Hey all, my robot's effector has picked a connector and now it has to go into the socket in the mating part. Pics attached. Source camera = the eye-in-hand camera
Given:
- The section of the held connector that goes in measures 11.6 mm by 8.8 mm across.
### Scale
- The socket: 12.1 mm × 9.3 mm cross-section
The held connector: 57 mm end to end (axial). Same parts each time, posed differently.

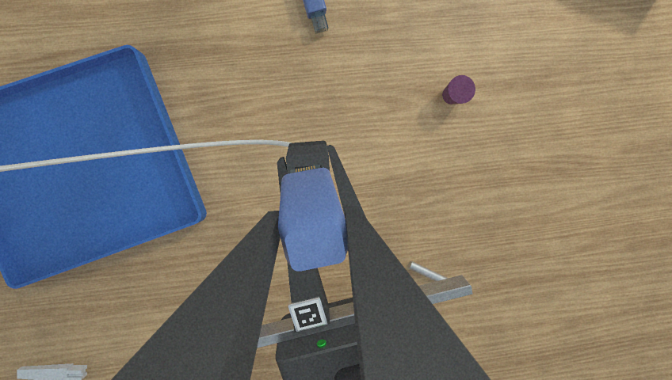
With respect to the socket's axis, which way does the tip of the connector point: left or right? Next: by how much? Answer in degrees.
3° left
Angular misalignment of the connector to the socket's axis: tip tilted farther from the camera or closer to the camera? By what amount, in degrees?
0°
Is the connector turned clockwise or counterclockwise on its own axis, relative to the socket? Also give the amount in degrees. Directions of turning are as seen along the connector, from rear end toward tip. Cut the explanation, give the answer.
6° counterclockwise
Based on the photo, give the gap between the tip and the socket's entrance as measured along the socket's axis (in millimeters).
21

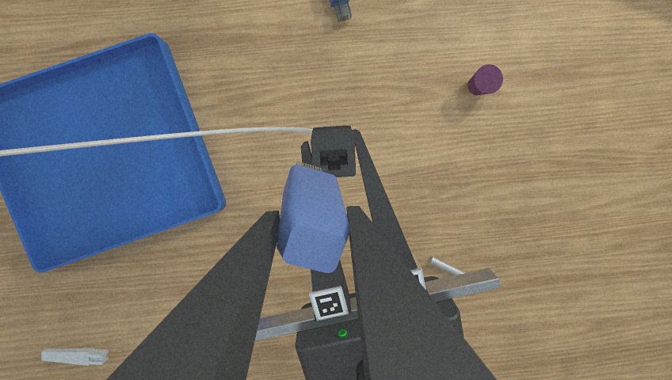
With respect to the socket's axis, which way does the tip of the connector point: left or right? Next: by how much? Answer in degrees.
4° left
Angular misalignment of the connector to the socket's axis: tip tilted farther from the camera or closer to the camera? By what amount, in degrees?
1° closer
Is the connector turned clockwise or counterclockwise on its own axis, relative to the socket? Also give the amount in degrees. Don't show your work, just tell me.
22° clockwise
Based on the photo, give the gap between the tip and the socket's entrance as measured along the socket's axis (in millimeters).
19

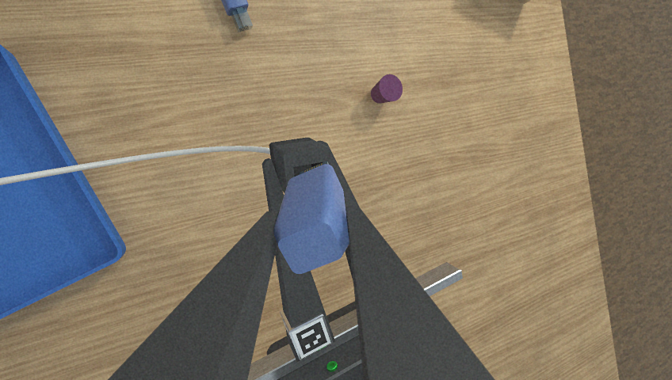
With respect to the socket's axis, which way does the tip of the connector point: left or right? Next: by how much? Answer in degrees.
22° right
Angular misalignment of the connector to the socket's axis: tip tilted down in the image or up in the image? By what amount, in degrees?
3° up
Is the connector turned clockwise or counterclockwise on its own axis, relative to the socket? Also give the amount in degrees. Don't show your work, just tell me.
20° counterclockwise
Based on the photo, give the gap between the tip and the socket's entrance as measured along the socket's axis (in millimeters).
2

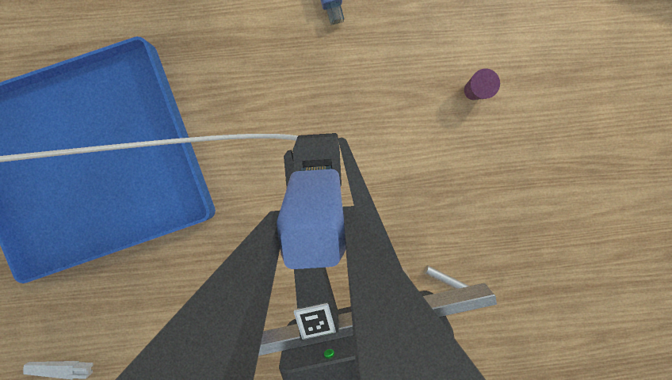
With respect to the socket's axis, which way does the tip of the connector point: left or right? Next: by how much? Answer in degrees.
0°
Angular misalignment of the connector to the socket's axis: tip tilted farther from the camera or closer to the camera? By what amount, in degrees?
0°
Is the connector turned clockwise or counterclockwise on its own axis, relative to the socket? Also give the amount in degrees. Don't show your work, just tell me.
0°
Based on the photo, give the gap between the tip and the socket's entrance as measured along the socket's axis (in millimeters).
9

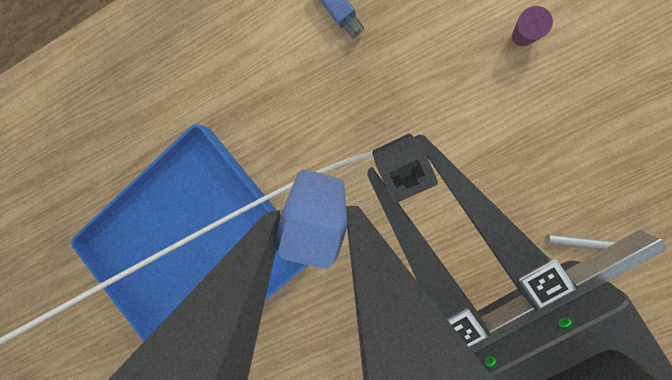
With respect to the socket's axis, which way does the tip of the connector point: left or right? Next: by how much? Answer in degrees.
2° left
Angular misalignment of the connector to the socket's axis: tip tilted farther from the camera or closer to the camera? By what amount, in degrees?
1° farther
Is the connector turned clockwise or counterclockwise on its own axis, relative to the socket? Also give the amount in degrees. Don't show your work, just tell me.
42° clockwise
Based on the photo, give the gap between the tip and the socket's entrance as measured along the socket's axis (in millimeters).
1

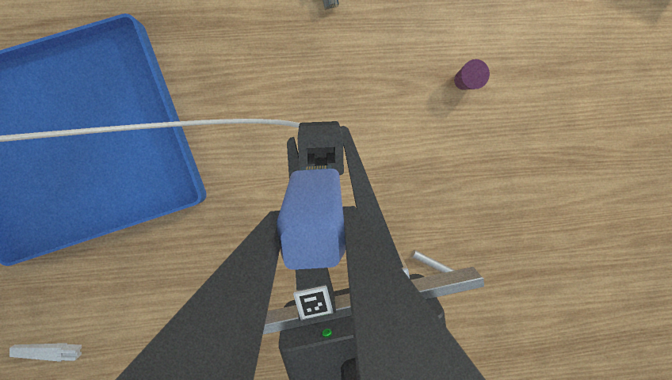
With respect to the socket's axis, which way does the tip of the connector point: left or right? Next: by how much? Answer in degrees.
2° right
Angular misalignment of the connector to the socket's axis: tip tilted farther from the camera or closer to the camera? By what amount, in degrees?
2° farther
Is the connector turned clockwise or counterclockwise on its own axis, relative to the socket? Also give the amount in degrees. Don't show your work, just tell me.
2° counterclockwise
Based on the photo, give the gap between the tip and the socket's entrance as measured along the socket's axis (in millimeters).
15

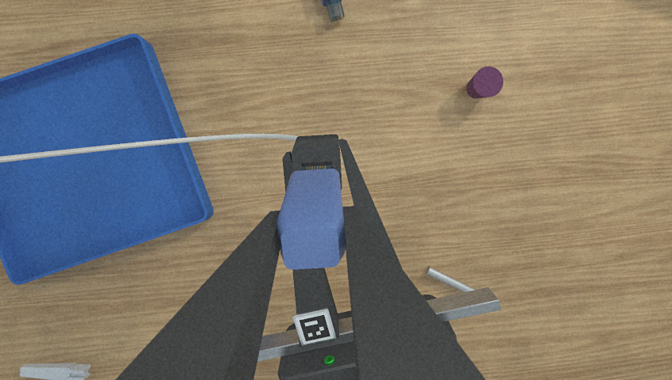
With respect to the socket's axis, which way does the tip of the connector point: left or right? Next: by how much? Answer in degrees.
0°
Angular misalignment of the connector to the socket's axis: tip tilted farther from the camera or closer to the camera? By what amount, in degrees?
0°
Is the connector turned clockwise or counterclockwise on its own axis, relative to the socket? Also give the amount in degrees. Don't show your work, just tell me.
0°
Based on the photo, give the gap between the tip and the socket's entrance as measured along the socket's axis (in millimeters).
4

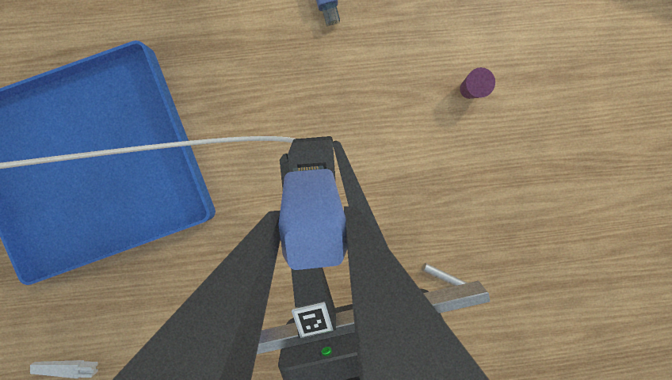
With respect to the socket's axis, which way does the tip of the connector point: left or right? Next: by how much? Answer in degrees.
4° left
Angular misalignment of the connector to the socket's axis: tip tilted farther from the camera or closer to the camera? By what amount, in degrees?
1° farther
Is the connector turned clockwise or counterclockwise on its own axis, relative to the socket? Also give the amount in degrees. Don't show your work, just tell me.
1° clockwise
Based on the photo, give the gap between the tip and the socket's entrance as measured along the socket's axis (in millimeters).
12
